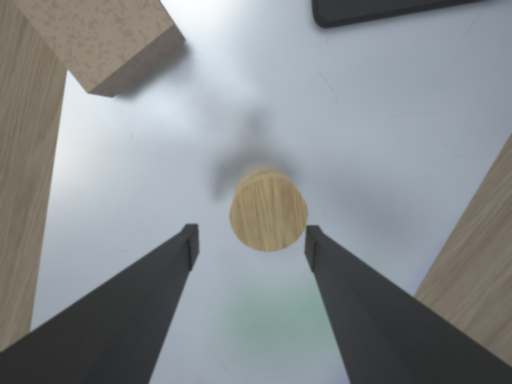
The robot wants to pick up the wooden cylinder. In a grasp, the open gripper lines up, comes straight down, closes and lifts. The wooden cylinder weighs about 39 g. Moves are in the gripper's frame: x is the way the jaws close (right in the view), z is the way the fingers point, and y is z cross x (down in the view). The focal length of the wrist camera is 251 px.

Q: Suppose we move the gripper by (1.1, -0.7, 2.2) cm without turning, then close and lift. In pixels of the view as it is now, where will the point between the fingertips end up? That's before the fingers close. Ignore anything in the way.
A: (269, 214)

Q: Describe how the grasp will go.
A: It's held firmly, and lifts cleanly.

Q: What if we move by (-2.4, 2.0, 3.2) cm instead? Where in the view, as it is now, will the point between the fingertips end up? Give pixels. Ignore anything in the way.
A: (219, 243)

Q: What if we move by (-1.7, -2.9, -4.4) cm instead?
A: (207, 220)

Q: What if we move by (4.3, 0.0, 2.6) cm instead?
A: (314, 222)
